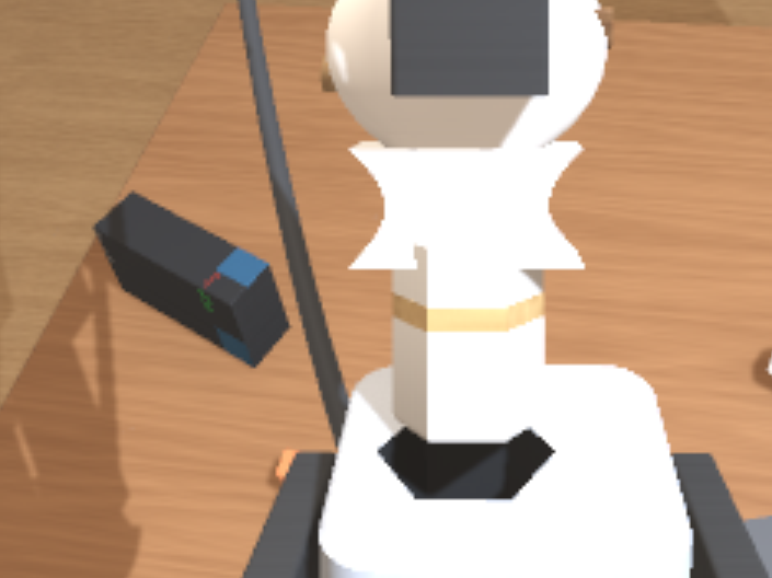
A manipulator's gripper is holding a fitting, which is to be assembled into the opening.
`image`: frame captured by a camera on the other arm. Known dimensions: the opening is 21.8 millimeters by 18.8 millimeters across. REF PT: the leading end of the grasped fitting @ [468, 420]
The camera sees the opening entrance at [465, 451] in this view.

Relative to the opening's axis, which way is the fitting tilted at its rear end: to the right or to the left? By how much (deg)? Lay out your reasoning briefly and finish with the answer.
Tip at [468, 420]
30 mm back along its center line: [467, 174]
If it were straight, that would be at [467, 187]
The difference has a component of 0.5 px to the right
At about 8.19 px/mm, that's 0.5 / 8.19 = 0.1 mm
Its rear end leans asin(0.1 / 30) = 0° that way
So: 0°

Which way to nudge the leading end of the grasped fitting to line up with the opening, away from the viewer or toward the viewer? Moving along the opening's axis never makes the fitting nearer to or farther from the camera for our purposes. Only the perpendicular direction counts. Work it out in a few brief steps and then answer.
Tip at [468, 420], opening at [465, 451]
Gap along the axis ≈ 1.9 mm
Pushed straight in, it lands at [468, 434]
Its miss has a component of 16.5 px away from the viewer
Scale that way ≈ 4.69 px/mm
Offset = 16.5 / 4.69 = 3.5 mm
So: toward

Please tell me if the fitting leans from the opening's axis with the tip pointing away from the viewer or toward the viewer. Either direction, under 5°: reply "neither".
toward

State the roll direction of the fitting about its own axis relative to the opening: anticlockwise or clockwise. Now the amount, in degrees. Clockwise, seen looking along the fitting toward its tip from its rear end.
0°

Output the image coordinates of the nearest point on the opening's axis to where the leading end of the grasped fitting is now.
[465, 436]
